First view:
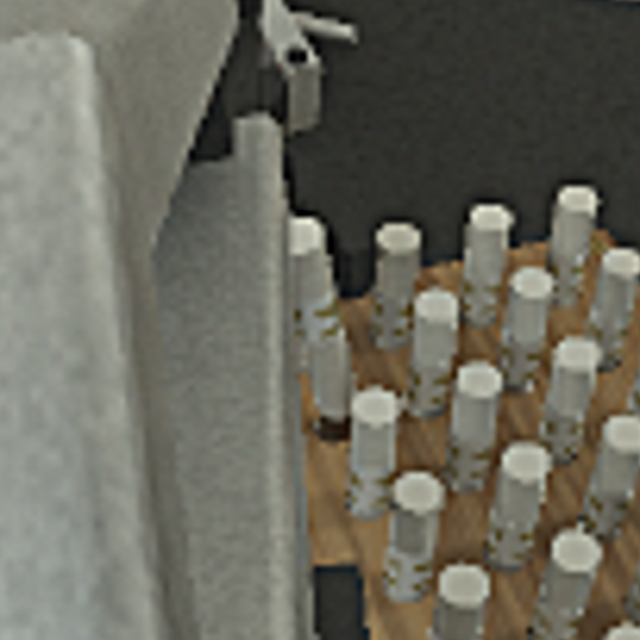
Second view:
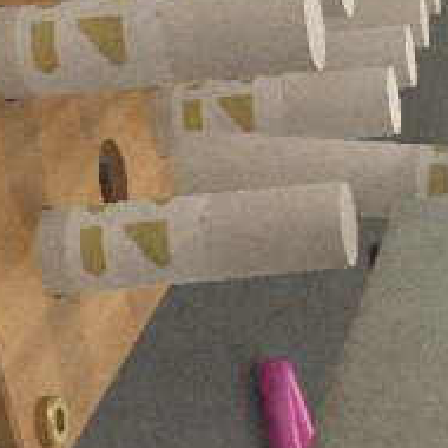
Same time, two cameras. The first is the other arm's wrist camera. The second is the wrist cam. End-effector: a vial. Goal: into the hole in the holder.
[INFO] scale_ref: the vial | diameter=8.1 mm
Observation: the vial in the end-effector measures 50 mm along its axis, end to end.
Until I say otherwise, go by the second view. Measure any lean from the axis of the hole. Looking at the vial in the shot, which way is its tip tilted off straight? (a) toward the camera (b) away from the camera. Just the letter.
a
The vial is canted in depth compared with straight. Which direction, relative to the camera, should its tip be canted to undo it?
Away from the camera
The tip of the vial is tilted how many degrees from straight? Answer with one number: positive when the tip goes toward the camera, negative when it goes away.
+7°
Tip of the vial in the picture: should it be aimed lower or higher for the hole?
lower
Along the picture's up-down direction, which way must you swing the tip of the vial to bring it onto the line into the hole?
Downward
